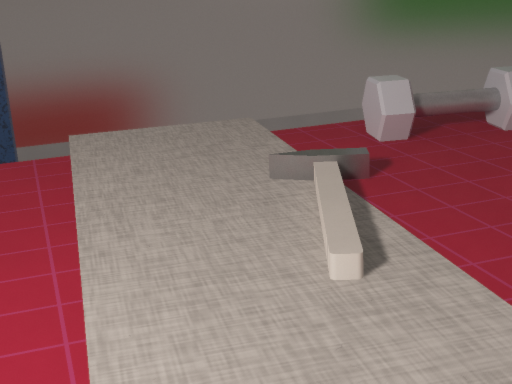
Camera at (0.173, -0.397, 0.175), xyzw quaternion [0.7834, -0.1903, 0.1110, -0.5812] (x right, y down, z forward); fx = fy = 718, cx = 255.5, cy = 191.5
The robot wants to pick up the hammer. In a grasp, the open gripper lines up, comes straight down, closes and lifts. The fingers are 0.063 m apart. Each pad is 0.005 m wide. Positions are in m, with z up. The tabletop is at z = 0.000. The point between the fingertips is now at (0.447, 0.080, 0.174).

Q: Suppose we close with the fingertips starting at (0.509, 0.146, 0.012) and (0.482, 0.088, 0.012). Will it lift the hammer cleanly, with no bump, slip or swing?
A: Yes
